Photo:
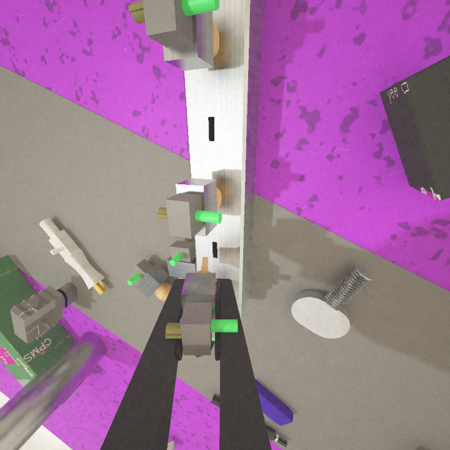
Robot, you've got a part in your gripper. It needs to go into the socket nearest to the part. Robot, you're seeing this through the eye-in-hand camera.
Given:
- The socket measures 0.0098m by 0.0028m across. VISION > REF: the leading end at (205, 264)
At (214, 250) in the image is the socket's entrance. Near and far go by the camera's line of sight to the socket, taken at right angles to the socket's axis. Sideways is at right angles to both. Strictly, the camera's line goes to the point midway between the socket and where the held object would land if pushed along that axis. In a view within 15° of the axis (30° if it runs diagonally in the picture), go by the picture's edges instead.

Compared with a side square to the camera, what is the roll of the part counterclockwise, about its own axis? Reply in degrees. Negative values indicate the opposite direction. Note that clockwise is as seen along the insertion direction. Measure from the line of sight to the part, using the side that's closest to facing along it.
8
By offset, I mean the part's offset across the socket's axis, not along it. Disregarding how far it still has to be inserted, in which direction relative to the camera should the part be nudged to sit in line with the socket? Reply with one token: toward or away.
toward
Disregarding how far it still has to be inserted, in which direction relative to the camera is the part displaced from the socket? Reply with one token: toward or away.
away
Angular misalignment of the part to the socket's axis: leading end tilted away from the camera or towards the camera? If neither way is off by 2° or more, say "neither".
Away
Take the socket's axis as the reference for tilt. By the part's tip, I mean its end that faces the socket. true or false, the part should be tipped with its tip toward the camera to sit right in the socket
true
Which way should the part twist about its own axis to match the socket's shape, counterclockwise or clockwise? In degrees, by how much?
Counterclockwise, 1°
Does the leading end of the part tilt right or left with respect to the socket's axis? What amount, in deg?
Left, 16°
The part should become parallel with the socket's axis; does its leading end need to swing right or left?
Right
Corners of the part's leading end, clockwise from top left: (202, 256), (207, 256), (208, 272), (203, 272)
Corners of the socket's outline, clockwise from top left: (212, 241), (217, 242), (217, 258), (212, 257)
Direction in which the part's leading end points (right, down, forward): [0.00, -0.38, 0.93]
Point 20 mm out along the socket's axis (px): (198, 270)
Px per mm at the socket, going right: 1.9
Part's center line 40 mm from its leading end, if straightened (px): (159, 324)
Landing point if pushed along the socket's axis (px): (212, 255)
